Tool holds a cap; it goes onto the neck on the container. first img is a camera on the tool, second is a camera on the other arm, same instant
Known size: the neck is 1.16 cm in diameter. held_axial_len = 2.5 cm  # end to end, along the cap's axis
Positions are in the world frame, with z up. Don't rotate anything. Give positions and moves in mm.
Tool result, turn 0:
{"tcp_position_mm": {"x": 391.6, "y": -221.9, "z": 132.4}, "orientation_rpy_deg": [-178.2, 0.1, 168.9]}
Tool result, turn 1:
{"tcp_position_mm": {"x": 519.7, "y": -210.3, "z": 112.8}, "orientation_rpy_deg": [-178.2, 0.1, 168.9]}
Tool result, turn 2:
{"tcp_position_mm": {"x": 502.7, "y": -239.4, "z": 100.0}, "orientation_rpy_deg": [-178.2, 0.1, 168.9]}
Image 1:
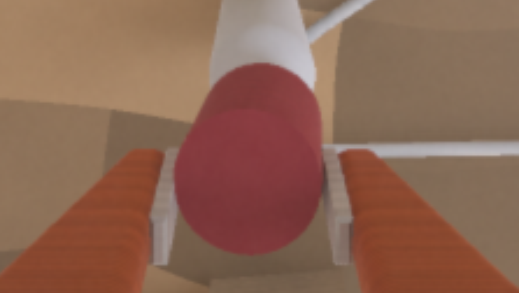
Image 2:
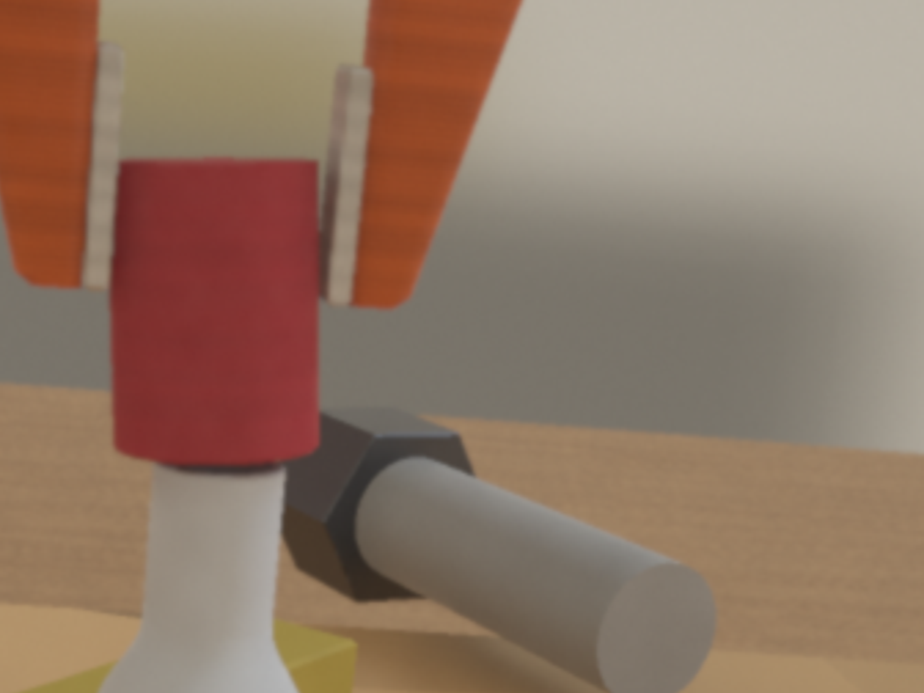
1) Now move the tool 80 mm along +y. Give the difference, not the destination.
{"x": 0.0, "y": 80.0, "z": 0.0}
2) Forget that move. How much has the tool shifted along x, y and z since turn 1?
{"x": -17.0, "y": -29.1, "z": -12.8}
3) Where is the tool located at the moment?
{"x": 502.7, "y": -239.4, "z": 100.0}
